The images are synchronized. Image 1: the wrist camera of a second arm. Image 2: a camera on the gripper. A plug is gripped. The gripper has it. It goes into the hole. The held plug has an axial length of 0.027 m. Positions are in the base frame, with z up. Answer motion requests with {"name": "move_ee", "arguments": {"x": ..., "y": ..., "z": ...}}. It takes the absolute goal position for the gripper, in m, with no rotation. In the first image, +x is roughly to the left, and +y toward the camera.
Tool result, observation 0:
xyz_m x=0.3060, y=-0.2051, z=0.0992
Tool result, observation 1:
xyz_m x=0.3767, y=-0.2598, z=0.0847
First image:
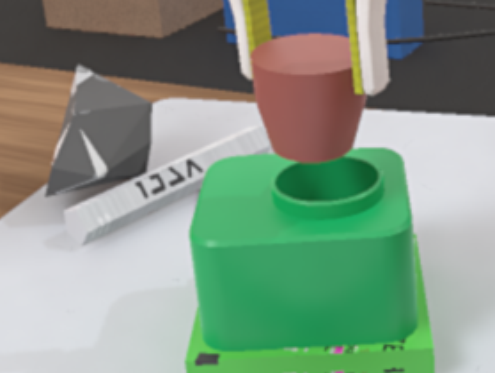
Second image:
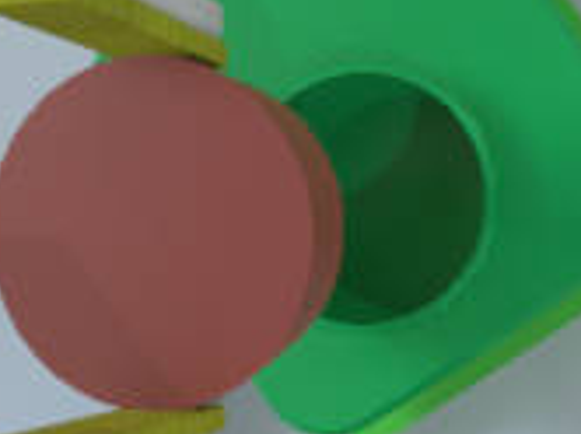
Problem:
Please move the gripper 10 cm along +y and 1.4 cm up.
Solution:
{"name": "move_ee", "arguments": {"x": 0.3767, "y": -0.1598, "z": 0.0987}}
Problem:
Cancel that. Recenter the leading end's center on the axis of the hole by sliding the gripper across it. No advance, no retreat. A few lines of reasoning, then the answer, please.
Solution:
Now at x=0.3767, y=-0.2598, z=0.0847
Move by x=-0.0027, y=-0.0094, z=0.0000
x: 0.3767 - 0.0027 = 0.3740
y: -0.2598 - 0.0094 = -0.2692
z: 0.0847 + 0.0000 = 0.0847
So: {"name": "move_ee", "arguments": {"x": 0.3740, "y": -0.2692, "z": 0.0847}}
